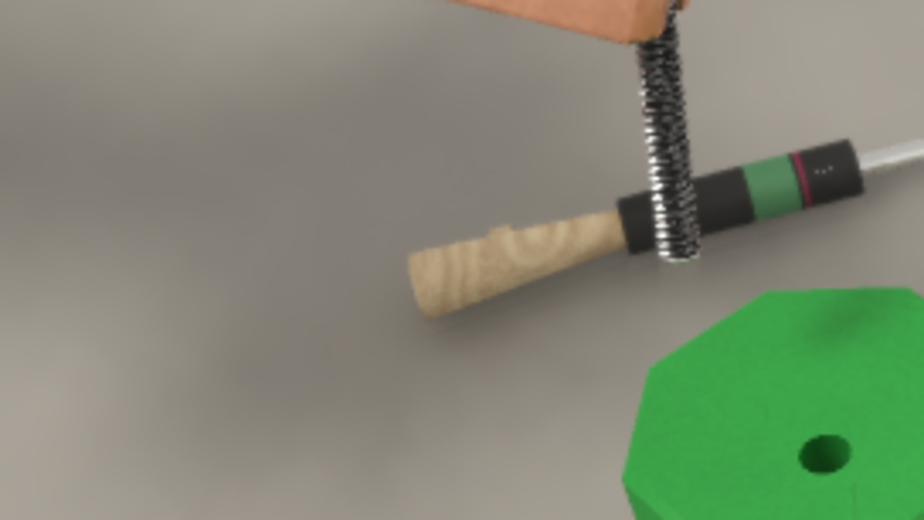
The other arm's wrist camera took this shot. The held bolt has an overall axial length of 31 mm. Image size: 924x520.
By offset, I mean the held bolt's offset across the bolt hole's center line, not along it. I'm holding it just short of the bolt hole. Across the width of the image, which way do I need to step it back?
To the right.
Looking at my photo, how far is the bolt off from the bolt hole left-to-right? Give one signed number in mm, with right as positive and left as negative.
-9 mm
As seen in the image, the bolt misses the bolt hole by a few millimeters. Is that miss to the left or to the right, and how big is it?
To the left, 9 mm
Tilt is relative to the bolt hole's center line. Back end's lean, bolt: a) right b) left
a
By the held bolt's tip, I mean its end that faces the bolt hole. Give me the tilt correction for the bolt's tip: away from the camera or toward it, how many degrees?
Away from the camera, 16°
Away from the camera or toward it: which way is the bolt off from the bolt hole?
away
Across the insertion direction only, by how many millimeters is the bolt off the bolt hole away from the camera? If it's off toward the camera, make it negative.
+13 mm
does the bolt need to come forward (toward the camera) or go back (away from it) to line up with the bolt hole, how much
forward, 13 mm
